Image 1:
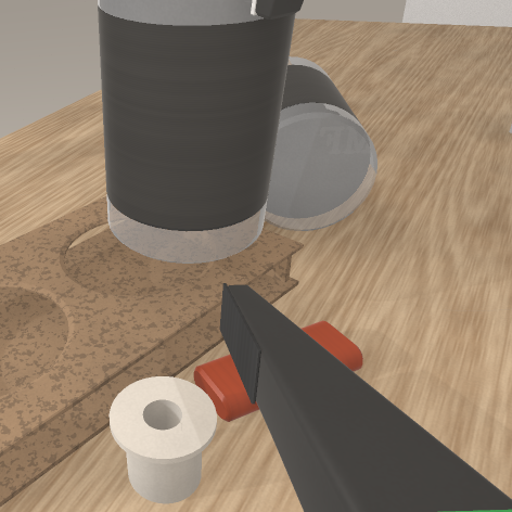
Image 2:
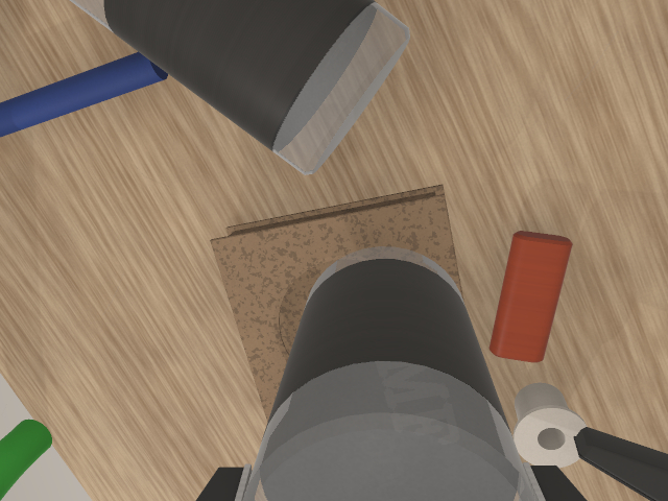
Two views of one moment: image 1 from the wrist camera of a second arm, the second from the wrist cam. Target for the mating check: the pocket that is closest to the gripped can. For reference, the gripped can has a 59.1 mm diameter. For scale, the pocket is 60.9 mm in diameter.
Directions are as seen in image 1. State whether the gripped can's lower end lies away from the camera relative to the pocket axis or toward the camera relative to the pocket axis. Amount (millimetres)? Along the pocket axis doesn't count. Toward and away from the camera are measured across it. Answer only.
toward, 5.9 mm
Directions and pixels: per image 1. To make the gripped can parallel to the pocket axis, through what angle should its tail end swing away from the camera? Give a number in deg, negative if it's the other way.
4
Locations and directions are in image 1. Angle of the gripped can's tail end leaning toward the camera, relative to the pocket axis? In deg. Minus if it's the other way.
4
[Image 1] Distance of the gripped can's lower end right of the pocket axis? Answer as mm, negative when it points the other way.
19.2
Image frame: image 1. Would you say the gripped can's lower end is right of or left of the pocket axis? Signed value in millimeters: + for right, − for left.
19.2
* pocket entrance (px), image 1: (137, 249)
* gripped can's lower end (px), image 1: (184, 220)
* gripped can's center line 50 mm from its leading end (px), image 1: (190, 94)
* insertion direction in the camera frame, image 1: [0.08, 0.83, 0.55]
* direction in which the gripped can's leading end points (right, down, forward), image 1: [0.04, 0.79, 0.61]
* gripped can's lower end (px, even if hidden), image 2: (384, 320)
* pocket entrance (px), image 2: (349, 329)
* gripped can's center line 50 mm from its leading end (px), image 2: (385, 399)
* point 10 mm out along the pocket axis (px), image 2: (346, 341)
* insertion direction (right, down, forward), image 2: [0.15, -0.31, 0.94]
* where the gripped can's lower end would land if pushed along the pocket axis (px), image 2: (387, 302)
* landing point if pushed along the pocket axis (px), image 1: (184, 255)
